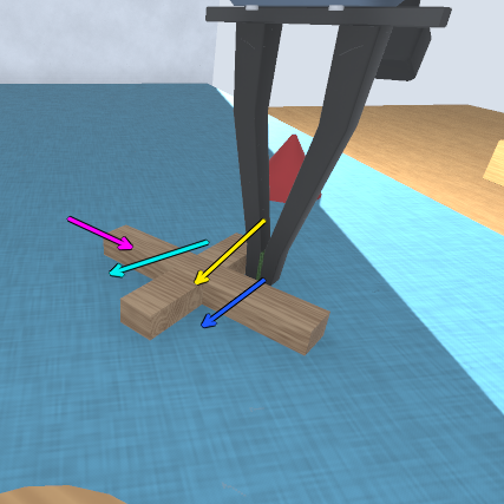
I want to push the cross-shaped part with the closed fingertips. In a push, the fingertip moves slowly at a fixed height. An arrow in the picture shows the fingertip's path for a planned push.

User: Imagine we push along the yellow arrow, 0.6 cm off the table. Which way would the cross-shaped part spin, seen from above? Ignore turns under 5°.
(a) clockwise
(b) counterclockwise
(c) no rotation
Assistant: c
